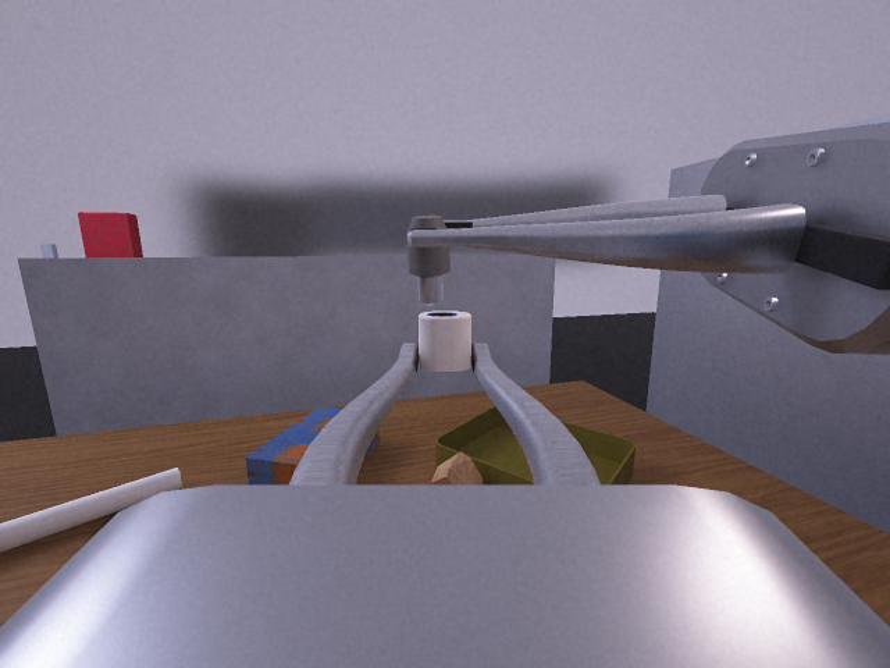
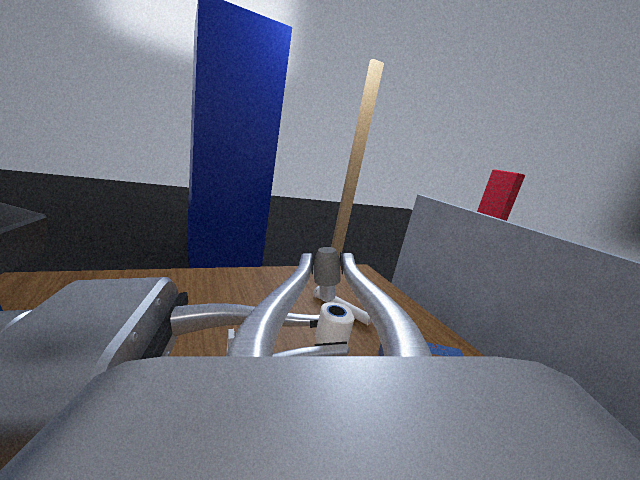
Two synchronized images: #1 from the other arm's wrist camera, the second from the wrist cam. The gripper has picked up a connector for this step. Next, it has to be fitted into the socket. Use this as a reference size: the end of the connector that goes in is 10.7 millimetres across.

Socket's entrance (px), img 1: [442, 314]
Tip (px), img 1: [431, 303]
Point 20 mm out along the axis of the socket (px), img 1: [442, 269]
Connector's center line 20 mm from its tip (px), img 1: [428, 256]
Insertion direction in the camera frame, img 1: [0.00, 0.98, 0.20]
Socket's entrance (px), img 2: [336, 310]
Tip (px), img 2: [327, 298]
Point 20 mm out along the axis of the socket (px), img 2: [342, 284]
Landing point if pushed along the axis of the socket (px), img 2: [325, 306]
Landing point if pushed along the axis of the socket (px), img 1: [431, 316]

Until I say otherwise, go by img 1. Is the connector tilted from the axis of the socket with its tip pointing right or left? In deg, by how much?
2 deg right

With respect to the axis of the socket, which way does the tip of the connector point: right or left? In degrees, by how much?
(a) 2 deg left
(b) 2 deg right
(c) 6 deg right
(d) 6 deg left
b

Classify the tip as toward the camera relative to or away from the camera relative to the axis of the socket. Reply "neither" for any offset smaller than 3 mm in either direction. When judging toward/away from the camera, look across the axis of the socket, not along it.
Toward

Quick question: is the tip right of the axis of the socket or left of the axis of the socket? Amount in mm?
4.6 mm left

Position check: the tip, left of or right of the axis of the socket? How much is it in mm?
4.6 mm left

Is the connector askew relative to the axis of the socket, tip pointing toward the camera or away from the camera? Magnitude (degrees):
11 deg away

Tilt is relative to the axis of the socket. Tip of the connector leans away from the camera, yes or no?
Yes

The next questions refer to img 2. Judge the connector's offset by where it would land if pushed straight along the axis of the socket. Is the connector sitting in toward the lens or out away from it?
out

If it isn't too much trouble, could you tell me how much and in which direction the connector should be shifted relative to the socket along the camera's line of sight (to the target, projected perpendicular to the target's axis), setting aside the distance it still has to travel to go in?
2.1 mm toward the camera
